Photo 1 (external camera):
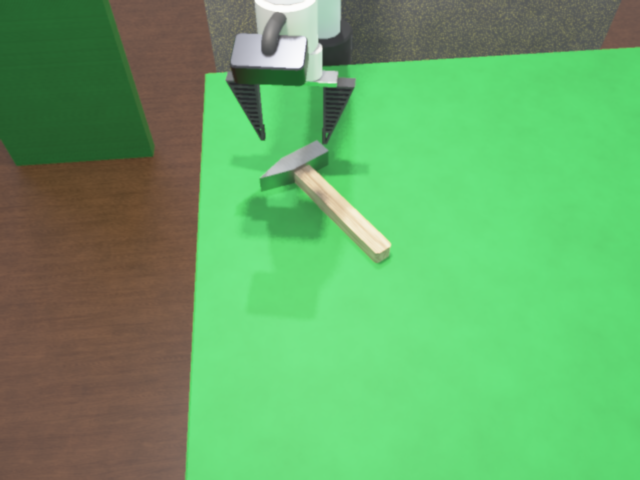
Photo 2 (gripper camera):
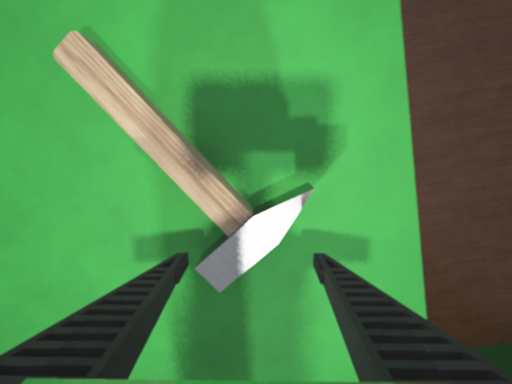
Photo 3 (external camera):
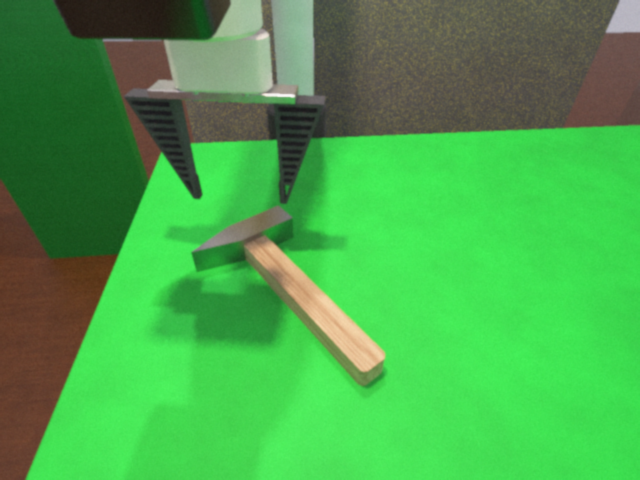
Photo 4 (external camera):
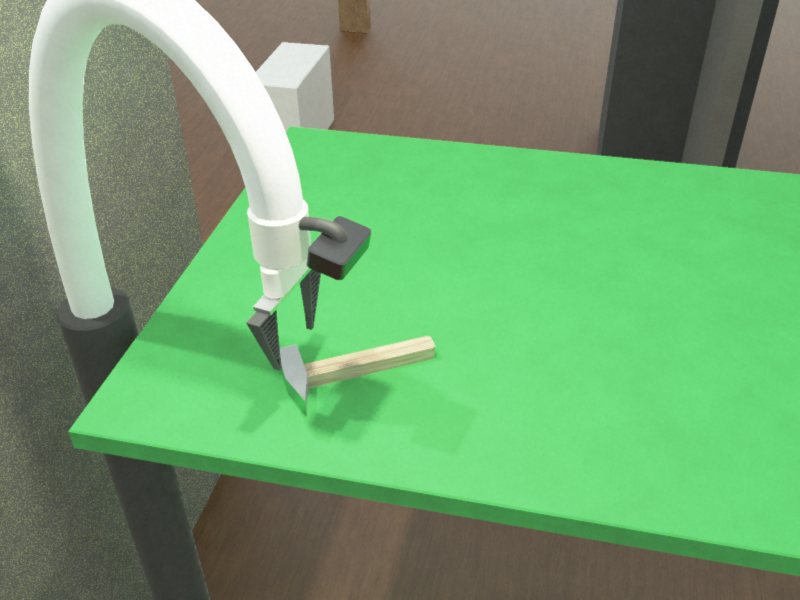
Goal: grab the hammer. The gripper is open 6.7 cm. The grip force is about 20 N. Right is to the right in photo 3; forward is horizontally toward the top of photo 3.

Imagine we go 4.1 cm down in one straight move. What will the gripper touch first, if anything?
Nothing
